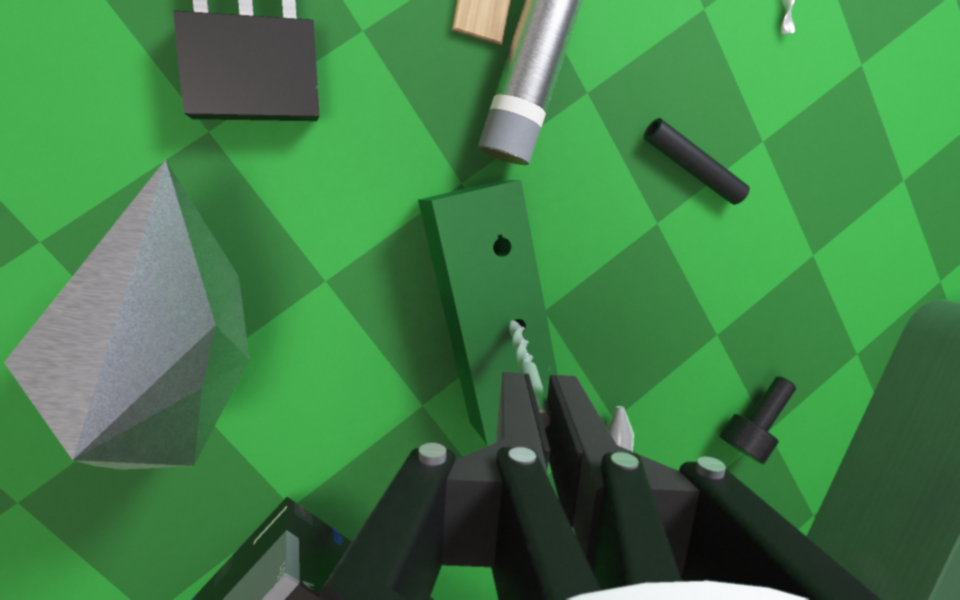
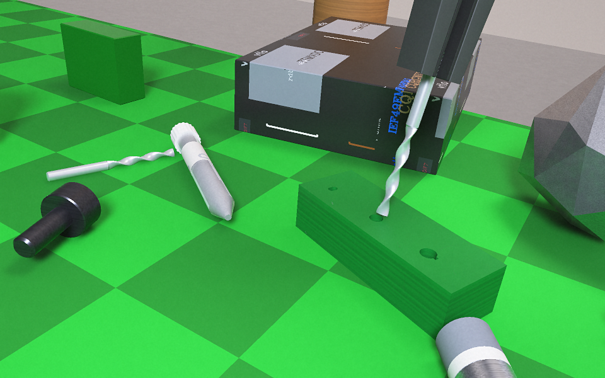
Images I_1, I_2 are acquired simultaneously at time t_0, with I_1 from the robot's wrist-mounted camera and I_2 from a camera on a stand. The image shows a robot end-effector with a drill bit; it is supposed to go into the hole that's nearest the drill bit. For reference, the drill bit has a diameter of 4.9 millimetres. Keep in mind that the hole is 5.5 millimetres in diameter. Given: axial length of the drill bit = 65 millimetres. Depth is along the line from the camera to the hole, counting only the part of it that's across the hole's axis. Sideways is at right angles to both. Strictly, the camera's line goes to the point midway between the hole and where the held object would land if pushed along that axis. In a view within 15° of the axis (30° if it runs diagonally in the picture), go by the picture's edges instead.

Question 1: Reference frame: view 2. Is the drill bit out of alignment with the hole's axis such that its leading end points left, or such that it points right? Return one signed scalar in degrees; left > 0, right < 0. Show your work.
Leading end at [381, 214]
50 mm back along its center line: [424, 91]
If it were straight, that would be at [401, 92]
The difference has a component of 22.5 px right
At about 2.82 px/mm, that's 22.5 / 2.82 = 8.0 mm
Its rear end leans asin(8.0 / 50) = 9° that way, so its leading end points left
Answer: 9
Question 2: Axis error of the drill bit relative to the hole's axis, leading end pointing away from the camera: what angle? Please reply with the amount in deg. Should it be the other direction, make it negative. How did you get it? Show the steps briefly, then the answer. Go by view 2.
If it were straight, the drill bit would be seen about 60° from end-on
It's seen about 74° from end-on
Its rear end leans 74 - 60 = 14° away from the camera, so its leading end points toward the camera
Answer: -14
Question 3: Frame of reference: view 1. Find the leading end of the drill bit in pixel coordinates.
[515, 325]
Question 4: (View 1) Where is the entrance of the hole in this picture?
[518, 326]
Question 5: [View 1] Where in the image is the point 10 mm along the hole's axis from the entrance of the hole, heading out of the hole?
[529, 333]
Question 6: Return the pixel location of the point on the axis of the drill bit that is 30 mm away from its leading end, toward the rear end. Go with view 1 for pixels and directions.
[525, 360]
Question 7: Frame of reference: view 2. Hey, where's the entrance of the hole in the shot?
[376, 218]
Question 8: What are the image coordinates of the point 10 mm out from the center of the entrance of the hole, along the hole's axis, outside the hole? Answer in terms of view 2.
[379, 196]
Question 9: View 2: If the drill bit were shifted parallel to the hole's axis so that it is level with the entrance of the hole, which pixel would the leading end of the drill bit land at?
[381, 218]
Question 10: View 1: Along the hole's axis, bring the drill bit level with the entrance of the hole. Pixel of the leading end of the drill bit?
[513, 324]
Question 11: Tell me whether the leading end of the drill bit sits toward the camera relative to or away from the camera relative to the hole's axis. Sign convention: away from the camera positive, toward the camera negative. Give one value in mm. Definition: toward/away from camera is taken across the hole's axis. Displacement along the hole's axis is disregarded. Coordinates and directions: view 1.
-1.9
